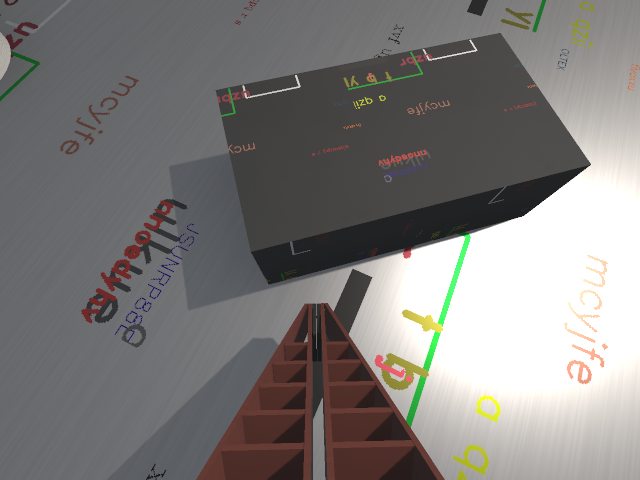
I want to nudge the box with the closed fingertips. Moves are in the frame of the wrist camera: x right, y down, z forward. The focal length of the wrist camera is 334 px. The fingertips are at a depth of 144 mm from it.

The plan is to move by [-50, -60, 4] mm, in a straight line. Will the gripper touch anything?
Yes.

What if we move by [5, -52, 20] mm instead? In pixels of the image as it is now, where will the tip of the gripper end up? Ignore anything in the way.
[326, 202]

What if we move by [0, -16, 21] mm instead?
[316, 273]

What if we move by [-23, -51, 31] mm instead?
[272, 206]

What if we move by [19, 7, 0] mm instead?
[361, 332]

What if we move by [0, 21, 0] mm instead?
[316, 366]
